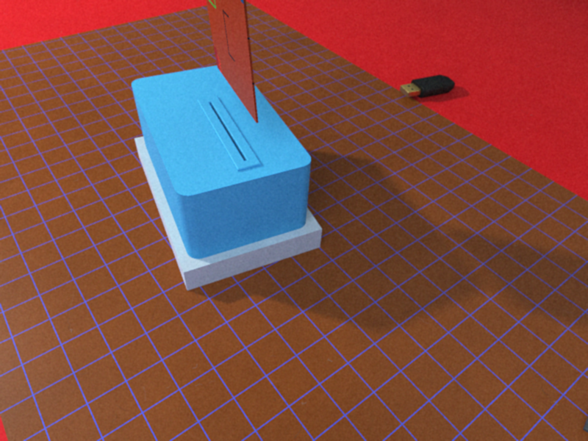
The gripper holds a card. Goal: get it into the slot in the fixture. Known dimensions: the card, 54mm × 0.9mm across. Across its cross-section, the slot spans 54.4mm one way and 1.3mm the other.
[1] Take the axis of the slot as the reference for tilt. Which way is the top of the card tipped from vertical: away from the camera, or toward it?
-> toward
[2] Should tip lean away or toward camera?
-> toward
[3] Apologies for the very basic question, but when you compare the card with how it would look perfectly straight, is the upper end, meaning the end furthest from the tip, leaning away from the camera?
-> No
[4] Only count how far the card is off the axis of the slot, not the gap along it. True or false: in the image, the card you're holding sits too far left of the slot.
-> False
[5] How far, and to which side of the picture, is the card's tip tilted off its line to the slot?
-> 4.2° to the right
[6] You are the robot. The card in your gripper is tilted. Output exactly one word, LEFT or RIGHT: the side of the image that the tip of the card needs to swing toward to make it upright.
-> LEFT
